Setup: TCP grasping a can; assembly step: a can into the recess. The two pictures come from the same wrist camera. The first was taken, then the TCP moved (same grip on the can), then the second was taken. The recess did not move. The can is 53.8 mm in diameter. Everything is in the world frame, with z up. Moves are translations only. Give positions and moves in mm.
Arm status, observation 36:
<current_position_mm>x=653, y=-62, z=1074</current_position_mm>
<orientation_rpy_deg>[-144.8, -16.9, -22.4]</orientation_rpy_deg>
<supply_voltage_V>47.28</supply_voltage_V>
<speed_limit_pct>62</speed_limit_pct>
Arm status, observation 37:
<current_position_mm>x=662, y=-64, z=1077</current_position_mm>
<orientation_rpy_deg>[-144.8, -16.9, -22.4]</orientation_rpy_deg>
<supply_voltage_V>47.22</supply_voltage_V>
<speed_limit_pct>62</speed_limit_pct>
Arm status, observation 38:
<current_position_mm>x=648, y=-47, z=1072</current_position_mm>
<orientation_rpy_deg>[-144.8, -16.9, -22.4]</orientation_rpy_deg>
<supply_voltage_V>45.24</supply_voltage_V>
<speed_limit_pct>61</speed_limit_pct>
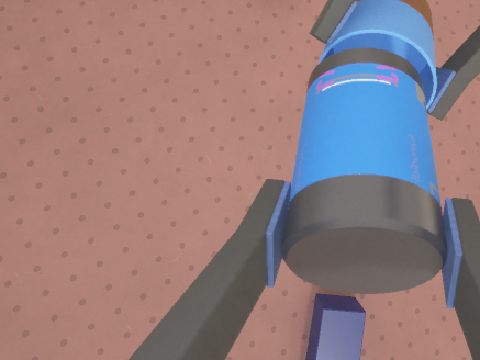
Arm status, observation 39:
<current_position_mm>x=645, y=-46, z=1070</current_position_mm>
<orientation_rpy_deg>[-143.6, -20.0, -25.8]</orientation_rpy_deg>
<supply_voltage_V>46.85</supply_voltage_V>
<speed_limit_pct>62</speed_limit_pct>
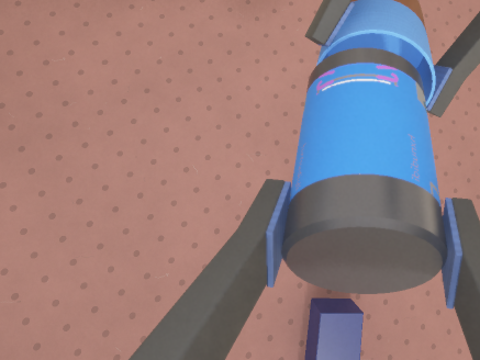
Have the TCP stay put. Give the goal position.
x=645, y=-46, z=1070
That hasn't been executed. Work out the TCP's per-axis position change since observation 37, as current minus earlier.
x=-17, y=18, z=-7
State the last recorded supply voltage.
46.85 V
